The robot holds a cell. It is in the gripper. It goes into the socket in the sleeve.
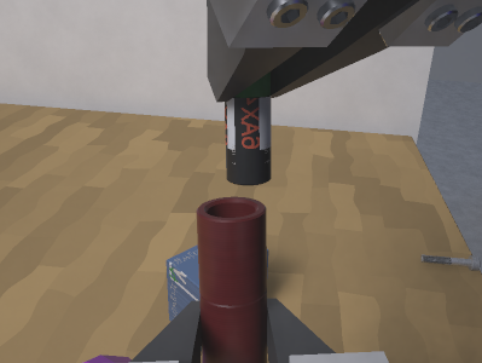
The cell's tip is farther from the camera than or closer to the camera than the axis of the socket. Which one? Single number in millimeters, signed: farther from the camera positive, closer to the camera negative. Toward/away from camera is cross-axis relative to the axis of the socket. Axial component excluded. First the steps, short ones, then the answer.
Leading end at (248, 179), socket at (231, 207)
Gap along the axis ≈ 5.9 mm
Pushed straight in, it lands at (249, 203)
Its miss has a component of 3.4 px farther from the camera
Scale that way ≈ 1.47 px/mm
Offset = 3.4 / 1.47 = 2.3 mm
Answer: 2.3
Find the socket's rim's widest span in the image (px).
48 px
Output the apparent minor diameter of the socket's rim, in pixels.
17 px
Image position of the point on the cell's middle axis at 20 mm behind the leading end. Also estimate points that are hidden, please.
(247, 94)
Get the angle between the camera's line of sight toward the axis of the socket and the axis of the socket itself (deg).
70°
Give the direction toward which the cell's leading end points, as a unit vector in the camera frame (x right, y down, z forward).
[0.01, 0.98, 0.20]
